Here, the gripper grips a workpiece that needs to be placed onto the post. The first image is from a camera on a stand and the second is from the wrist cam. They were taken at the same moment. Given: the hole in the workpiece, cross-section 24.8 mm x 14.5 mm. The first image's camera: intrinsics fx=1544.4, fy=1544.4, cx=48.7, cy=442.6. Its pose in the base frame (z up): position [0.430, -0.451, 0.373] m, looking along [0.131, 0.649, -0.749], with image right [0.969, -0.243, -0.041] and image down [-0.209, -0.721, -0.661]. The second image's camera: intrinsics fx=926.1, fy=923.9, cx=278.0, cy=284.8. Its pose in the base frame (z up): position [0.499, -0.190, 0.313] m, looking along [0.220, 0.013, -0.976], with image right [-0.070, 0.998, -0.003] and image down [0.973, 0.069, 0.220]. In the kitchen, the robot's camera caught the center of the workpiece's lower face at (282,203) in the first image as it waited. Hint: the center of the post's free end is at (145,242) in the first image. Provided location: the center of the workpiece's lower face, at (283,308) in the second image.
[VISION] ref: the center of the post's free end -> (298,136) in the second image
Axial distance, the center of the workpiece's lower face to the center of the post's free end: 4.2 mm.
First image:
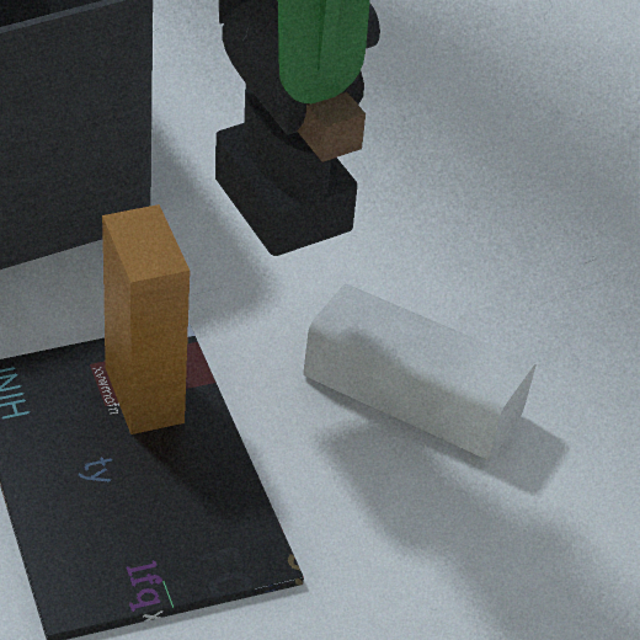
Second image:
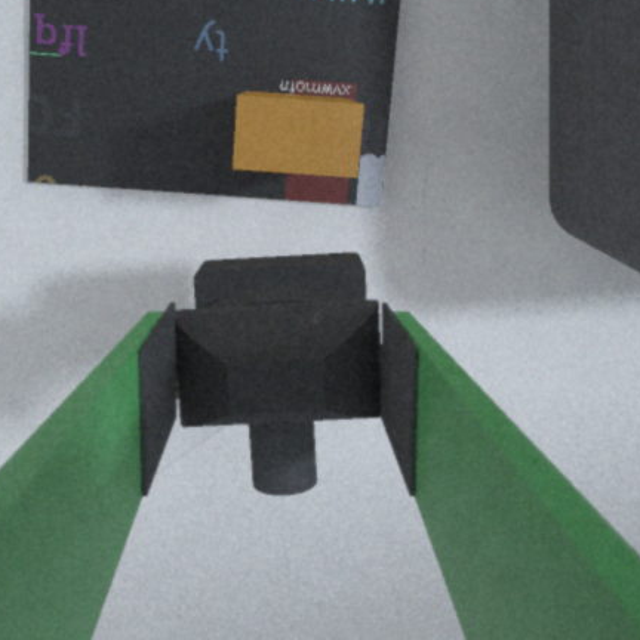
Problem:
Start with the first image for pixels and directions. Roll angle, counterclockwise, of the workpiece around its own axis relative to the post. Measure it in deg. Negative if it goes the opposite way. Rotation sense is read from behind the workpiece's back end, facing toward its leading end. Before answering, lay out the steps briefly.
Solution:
Across its leading end, its midline runs from (241,216) to (322,189)
Matched to the post, that would run from (239,212) to (325,193)
So it's rolled about 8° counterclockwise
=> 8
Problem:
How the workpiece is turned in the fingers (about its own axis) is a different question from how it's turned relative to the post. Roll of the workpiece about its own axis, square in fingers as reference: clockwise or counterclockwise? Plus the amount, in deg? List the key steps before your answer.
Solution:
Across its leading end, its midline runs from (241,216) to (322,189)
Square in the fingers, that would run from (240,214) to (324,191)
So it's rolled about 3° counterclockwise
=> counterclockwise, 3 deg
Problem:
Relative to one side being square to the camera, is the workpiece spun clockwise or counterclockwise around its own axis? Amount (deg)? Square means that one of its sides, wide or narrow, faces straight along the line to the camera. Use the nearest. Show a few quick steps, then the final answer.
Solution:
Across its leading end, its midline runs from (241,216) to (322,189)
Square to the camera, that would run from (237,201) to (328,204)
So it's rolled about 29° counterclockwise
=> counterclockwise, 29 deg
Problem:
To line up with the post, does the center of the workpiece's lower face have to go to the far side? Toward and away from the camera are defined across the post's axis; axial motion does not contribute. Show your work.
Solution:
Leading end at (282,203), post at (145,242)
Gap along the axis ≈ 4.2 mm
Pushed straight on, it lands at (281,216)
Its miss has a component of 30.8 px to the far side
Scale that way ≈ 2.78 px/mm
Offset = 30.8 / 2.78 = 11.1 mm
=> no
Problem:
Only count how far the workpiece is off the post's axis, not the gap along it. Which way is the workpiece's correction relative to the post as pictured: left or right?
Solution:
Left
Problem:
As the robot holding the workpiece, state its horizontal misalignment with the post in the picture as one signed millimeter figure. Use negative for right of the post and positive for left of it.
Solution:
-31.7 mm
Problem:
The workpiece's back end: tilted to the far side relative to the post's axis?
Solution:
no
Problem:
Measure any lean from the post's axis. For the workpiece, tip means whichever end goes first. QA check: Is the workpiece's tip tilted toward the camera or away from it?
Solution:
The tip is tilted 2° away from the camera.
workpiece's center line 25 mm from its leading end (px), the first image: (287,118)
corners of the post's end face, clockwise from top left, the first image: (102,215), (159,204), (190,270), (130,282)
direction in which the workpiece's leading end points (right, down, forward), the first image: [0.07, 0.63, 0.77]
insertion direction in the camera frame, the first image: [0.04, 0.66, 0.75]
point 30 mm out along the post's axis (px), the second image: (301,148)
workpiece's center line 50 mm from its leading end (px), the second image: (276,379)
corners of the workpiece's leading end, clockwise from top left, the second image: (200,260), (360,251), (365,355), (208,364)
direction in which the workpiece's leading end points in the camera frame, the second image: [0.02, -0.18, 0.98]
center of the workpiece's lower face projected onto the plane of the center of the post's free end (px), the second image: (283,303)
